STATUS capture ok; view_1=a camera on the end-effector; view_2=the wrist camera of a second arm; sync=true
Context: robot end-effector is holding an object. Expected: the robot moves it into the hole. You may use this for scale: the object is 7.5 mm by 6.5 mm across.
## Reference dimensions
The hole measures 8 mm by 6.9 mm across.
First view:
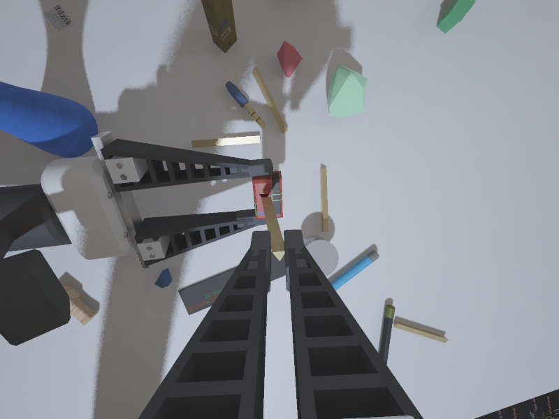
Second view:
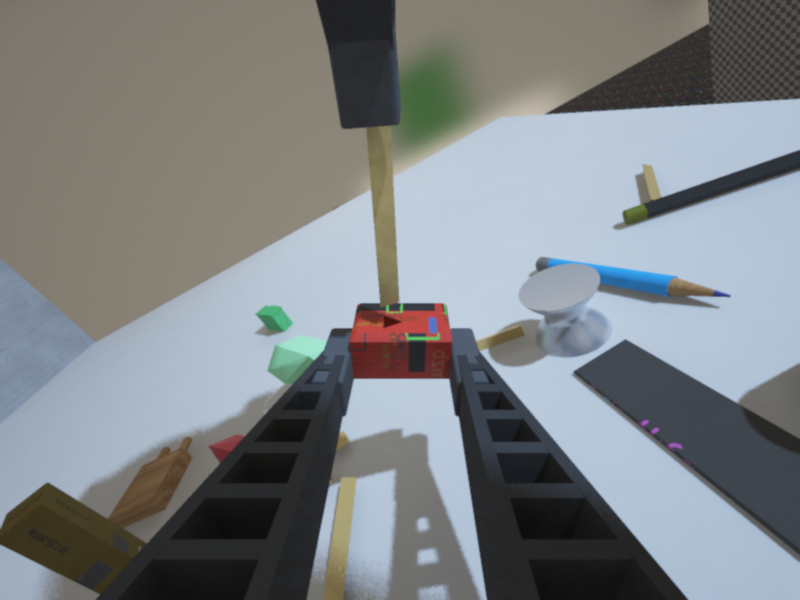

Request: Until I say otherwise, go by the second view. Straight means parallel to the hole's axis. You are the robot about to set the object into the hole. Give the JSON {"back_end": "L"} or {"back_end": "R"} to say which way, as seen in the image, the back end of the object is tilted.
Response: {"back_end": "L"}
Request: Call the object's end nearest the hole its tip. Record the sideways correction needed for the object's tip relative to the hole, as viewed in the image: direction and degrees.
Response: Left, 2°
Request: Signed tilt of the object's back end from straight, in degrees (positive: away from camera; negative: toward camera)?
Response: +6°
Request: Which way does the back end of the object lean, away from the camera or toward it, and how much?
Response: Away from the camera, 6 degrees.
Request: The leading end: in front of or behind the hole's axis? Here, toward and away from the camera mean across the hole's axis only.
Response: Behind
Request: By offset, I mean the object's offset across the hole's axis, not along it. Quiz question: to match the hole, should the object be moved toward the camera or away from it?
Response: Toward it
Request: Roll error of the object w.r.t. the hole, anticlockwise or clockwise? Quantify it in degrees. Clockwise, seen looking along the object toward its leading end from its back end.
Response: 0°
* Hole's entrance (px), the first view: (264, 196)
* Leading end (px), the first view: (266, 199)
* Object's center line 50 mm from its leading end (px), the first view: (274, 234)
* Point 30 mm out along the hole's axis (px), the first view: (263, 215)
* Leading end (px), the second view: (387, 302)
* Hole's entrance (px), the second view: (390, 321)
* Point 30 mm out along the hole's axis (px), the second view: (387, 245)
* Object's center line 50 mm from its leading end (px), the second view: (376, 148)
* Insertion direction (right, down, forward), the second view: [0.00, 0.83, 0.56]
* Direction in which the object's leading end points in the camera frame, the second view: [0.03, 0.88, 0.47]
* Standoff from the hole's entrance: 0.0074 m
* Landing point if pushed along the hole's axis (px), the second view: (387, 319)
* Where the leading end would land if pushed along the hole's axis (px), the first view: (266, 195)
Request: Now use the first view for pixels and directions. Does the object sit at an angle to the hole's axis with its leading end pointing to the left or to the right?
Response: Left
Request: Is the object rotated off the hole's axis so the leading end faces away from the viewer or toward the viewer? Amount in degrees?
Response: Away, 2°
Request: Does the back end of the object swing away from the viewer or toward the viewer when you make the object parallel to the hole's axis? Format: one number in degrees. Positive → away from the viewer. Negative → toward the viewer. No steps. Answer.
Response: 2
